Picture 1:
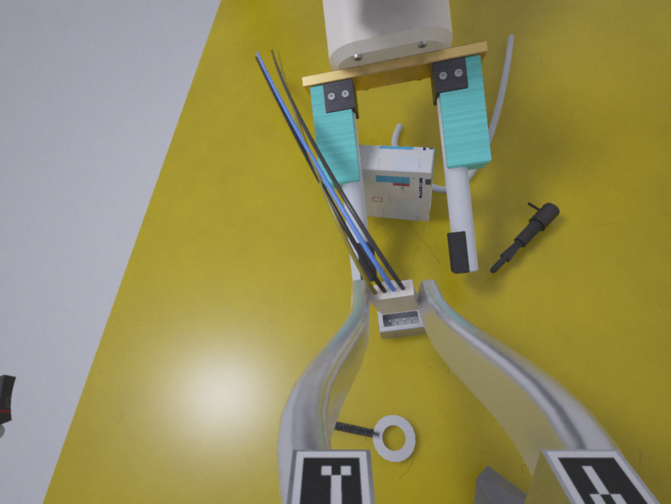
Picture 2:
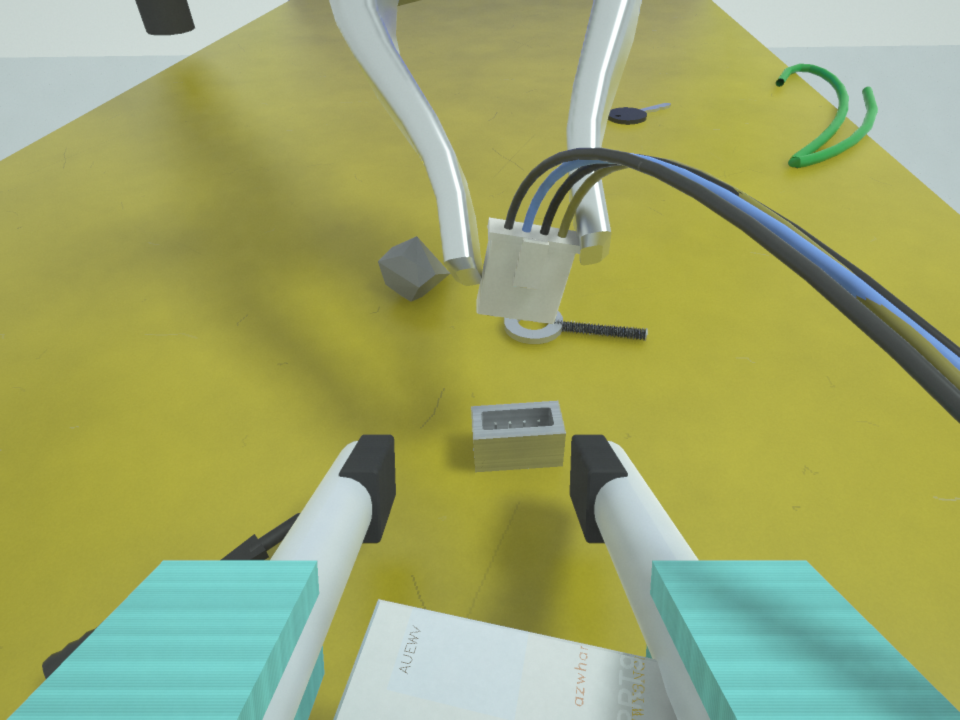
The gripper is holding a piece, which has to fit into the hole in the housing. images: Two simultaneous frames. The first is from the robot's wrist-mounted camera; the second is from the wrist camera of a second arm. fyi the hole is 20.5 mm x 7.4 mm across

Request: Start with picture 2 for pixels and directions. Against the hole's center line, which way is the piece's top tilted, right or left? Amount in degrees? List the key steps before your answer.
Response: Lower end at (514, 312)
20 mm back along its center line: (532, 242)
If it were straight, that would be at (515, 242)
The difference has a component of 17.0 px right
At about 4.33 px/mm, that's 17.0 / 4.33 = 3.9 mm
Its top leans asin(3.9 / 20) = 11° that way, so its lower end points left
So: 11° right
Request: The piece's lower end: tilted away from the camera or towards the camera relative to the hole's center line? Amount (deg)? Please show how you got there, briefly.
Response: If it were straight, the piece would be seen about 54° from end-on
It's seen about 56° from end-on
Its top leans 56 - 54 = 2° away from the camera, so its lower end points towards the camera
So: 2° towards
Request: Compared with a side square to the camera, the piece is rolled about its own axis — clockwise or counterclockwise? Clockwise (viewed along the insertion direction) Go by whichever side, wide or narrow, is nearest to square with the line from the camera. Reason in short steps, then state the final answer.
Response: Across its lower end, its midline runs from (476, 306) to (552, 317)
Square to the camera, that would run from (477, 302) to (552, 321)
So it's rolled about 11° counterclockwise
So: Counterclockwise
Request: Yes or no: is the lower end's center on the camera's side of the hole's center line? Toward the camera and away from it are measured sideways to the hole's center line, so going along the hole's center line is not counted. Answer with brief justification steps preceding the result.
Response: Picture 2: lower end at (514, 312), hole at (517, 418)
Picture 1: lower end at (400, 305), hole at (400, 318)
Let g be the gap along the axis, d the offset away from picture 2's camera, and s the offset to the right in picture 2
s ≈ -1.0 mm
In picture 2 it looks 26.9 mm out along the axis: 0.68 g + 0.73 d = 26.9
In picture 1 it looks 6.3 mm out along the axis: 0.3 g - 0.95 d + 0.07 s = 6.3
Solving: g = 34.9 mm, d = 4.3 mm
So: No
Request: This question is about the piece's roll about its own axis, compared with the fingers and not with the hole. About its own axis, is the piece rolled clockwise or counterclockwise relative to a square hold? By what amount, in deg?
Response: 1° counterclockwise
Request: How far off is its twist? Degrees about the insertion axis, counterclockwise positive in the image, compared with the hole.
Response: -3
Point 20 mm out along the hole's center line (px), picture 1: (399, 307)
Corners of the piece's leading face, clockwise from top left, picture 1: (380, 302), (420, 296), (421, 309), (381, 314)
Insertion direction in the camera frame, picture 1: [0.18, 0.46, 0.87]
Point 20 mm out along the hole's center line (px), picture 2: (518, 366)
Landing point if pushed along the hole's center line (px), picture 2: (513, 407)
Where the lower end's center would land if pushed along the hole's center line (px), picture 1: (402, 326)
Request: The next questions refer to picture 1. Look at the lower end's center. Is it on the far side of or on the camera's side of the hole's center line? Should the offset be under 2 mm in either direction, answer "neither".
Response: Camera's side
